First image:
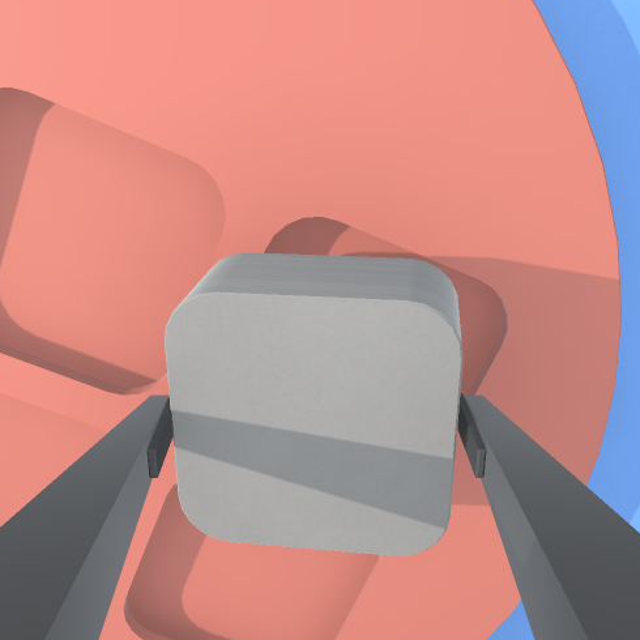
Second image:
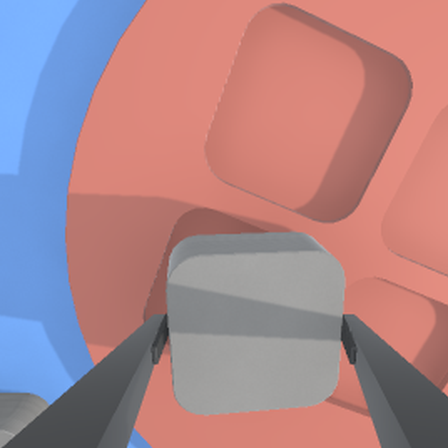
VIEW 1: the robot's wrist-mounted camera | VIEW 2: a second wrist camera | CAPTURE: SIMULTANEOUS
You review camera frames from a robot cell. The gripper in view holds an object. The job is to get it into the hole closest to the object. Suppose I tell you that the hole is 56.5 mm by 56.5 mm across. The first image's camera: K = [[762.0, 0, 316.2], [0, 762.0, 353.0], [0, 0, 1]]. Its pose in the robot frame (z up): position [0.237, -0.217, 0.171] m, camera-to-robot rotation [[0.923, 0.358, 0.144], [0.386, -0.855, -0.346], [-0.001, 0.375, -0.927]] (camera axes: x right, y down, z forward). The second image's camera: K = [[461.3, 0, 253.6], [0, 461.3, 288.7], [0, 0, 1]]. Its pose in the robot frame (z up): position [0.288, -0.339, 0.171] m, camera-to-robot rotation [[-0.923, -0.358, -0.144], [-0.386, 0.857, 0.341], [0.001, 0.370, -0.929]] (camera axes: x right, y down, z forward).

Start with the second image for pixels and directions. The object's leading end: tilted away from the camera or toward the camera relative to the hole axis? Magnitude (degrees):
away, 2°
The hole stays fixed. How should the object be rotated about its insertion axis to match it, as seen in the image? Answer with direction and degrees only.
clockwise 23 degrees
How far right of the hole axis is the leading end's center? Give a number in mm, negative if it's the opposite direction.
6
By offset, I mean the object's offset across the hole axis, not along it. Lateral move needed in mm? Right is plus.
-6 mm
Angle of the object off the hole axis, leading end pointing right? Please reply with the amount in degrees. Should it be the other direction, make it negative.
-8
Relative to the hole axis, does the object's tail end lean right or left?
right
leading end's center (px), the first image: (327, 374)
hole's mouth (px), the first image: (355, 363)
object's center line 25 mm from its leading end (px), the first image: (310, 431)
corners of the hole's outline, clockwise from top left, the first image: (285, 199), (526, 299), (415, 504), (195, 424)
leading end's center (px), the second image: (247, 306)
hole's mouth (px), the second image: (230, 296)
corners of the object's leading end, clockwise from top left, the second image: (166, 235), (323, 230), (316, 367), (176, 377)
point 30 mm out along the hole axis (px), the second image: (226, 333)
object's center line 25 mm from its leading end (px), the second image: (257, 336)
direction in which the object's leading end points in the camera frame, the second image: [-0.14, -0.34, 0.93]
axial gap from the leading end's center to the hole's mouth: 8 mm
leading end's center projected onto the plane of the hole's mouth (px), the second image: (247, 298)
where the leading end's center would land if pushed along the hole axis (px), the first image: (327, 361)
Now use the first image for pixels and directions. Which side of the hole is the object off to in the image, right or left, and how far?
Left, 6 mm
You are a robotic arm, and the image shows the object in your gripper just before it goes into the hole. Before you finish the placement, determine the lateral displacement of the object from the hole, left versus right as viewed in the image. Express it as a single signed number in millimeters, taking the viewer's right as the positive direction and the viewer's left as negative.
-6 mm
